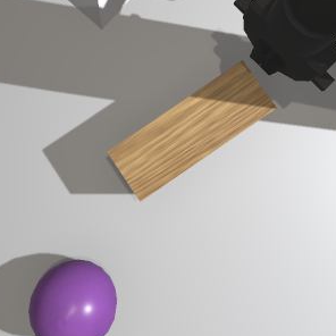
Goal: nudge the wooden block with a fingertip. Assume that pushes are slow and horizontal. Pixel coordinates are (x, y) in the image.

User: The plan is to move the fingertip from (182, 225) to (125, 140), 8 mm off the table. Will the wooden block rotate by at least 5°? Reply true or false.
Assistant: true
